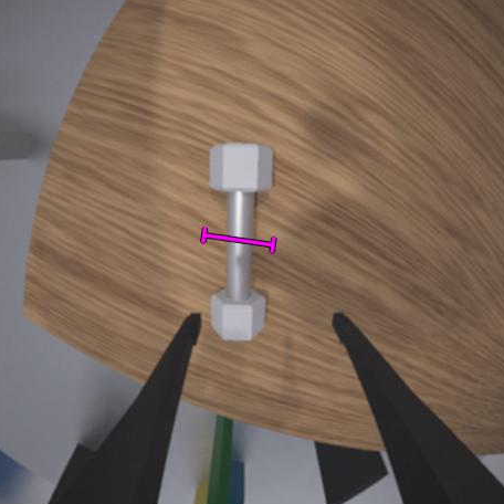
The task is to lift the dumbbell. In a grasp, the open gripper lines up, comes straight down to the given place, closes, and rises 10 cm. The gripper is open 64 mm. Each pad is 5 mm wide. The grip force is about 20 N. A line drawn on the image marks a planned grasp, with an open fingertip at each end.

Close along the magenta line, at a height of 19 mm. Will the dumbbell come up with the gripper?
Yes
